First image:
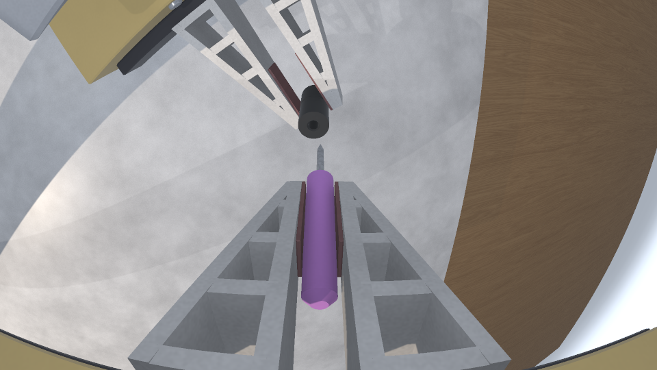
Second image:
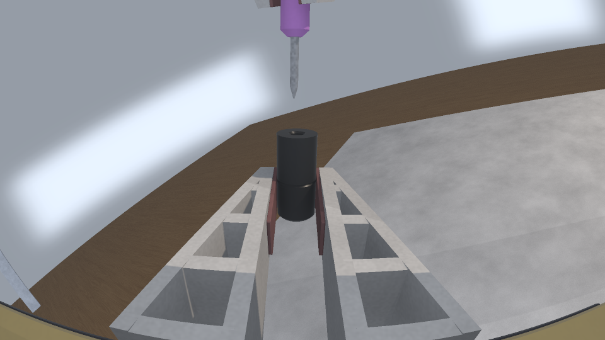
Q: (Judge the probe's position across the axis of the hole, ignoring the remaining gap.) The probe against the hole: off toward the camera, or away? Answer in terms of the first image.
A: away

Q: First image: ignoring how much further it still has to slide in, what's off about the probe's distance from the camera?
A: it's too far

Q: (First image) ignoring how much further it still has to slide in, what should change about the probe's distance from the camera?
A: make it closer

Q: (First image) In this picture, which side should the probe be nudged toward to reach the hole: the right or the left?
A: It should be nudged toward the left.

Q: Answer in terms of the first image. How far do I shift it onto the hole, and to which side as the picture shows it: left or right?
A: 3 mm to the left

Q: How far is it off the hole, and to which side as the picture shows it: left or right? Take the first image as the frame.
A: 3 mm to the right
